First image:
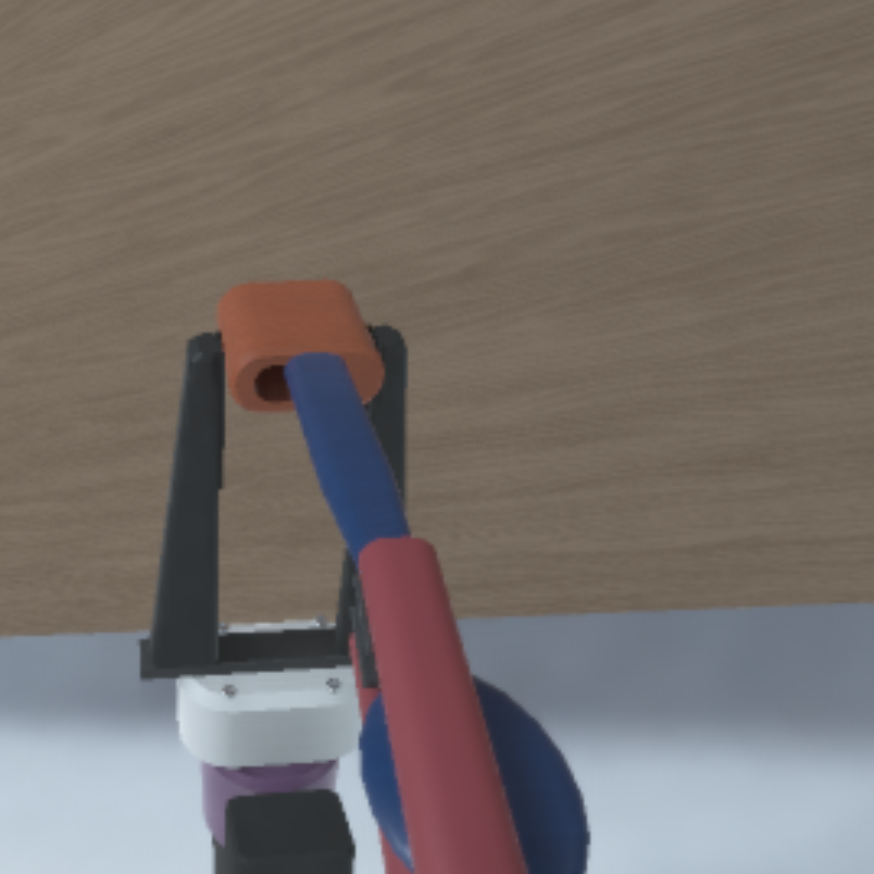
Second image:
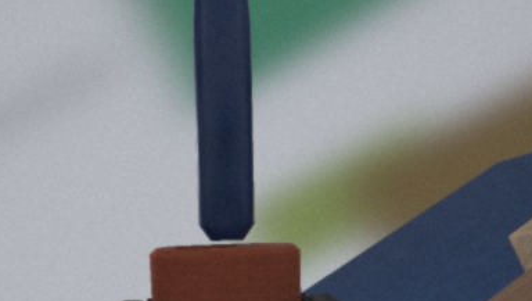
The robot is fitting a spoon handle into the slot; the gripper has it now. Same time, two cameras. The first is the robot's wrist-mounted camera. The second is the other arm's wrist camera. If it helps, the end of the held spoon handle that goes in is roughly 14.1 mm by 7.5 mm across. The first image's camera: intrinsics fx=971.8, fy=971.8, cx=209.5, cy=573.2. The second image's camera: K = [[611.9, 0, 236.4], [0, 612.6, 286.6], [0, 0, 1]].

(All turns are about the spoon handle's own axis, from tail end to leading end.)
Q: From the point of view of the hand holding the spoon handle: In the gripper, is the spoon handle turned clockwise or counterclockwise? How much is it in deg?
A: 0 deg
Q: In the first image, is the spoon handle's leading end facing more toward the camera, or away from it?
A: away
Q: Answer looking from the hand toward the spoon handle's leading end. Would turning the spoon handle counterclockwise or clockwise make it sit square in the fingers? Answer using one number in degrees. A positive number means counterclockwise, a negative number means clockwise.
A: 0
